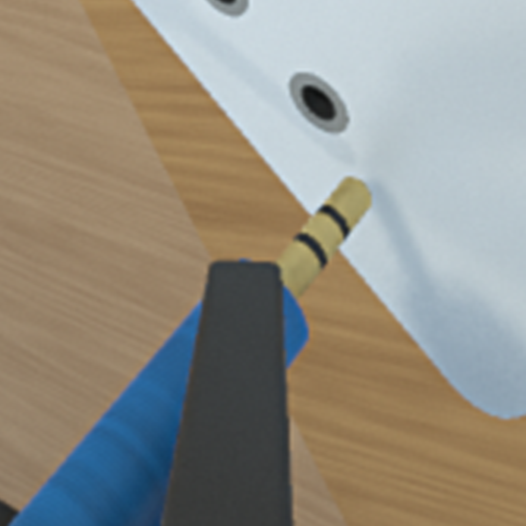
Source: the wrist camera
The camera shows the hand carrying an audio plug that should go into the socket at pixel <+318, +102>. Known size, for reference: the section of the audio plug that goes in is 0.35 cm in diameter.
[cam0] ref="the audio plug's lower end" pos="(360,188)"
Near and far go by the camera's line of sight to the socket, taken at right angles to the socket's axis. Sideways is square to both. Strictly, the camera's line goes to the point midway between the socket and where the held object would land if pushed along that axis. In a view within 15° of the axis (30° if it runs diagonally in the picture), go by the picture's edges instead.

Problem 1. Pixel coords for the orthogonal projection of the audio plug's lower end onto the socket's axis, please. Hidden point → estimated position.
(308,115)
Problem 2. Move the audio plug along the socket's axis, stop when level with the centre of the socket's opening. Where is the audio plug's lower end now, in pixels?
(369,175)
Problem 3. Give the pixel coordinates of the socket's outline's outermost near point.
(325,92)
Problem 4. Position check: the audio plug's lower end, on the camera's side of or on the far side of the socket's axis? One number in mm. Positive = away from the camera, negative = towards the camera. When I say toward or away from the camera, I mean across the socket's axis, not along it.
3.0
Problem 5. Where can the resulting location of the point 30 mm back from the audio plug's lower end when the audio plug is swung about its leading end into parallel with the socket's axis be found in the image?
(155,480)
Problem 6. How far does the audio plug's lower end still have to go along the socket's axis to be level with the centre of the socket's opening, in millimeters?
1.7 mm
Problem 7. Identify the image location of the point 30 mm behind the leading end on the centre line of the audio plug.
(140,463)
